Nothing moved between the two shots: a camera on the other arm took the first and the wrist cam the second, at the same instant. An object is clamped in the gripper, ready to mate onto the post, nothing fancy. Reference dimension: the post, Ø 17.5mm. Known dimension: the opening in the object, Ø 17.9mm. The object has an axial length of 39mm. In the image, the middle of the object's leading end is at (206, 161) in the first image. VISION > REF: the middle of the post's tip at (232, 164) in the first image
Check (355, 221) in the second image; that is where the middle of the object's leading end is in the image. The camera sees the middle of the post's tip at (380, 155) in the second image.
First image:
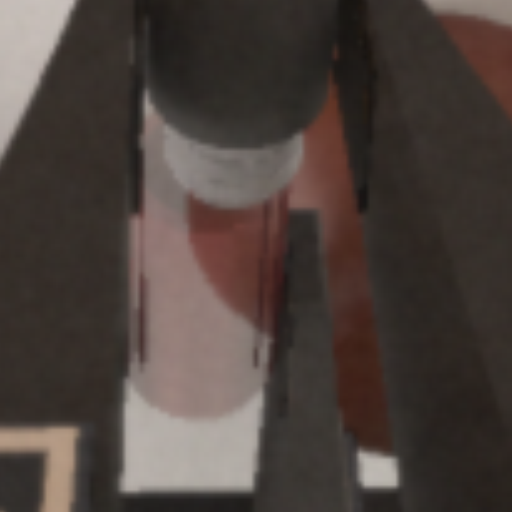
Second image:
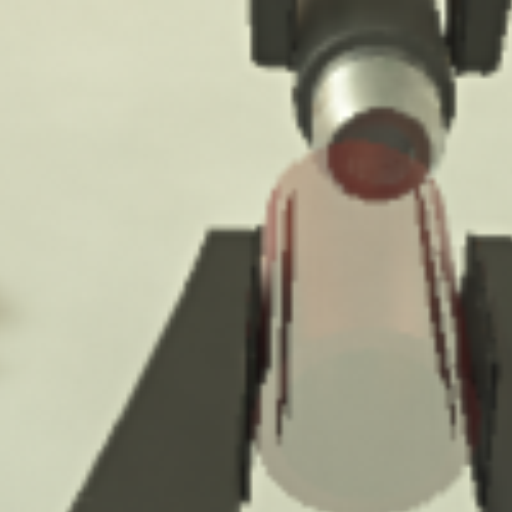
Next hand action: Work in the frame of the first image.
Shift the object 3 mm right and 6 mm to the near side. Then push it straight on.
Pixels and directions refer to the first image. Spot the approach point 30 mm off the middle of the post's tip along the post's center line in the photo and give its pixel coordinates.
(224, 317)
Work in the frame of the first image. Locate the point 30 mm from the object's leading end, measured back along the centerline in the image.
(200, 308)
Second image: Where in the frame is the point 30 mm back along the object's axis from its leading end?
(364, 371)
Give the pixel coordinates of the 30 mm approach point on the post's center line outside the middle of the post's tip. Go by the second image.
(393, 289)
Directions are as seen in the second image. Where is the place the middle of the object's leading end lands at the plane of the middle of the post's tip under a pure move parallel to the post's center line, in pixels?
(354, 196)
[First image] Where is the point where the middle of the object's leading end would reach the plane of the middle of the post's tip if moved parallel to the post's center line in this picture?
(207, 128)
